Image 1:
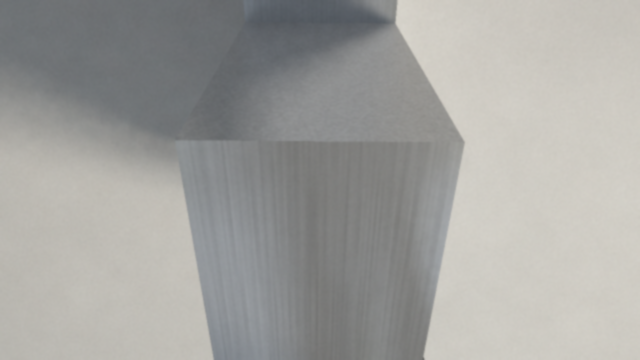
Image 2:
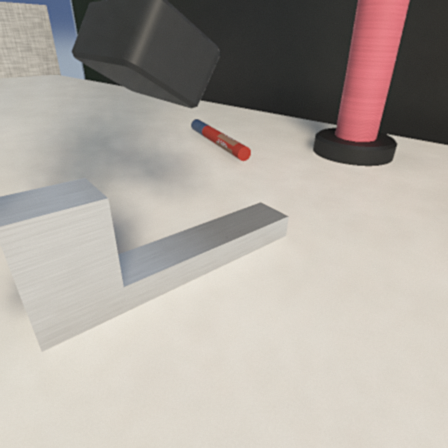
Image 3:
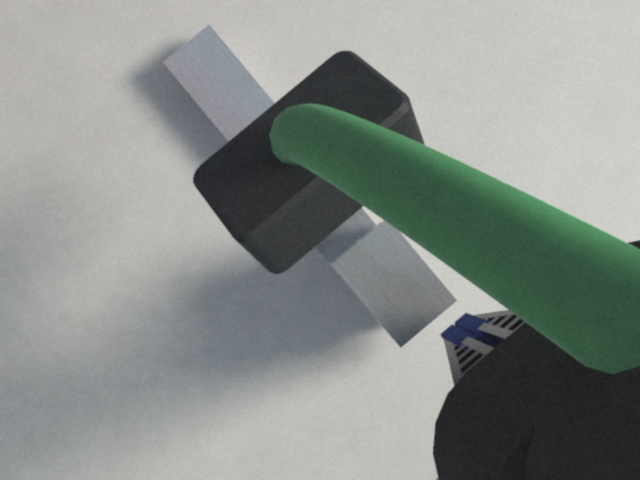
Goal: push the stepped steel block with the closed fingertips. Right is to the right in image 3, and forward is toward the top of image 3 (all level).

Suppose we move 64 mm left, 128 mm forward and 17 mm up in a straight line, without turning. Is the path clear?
No
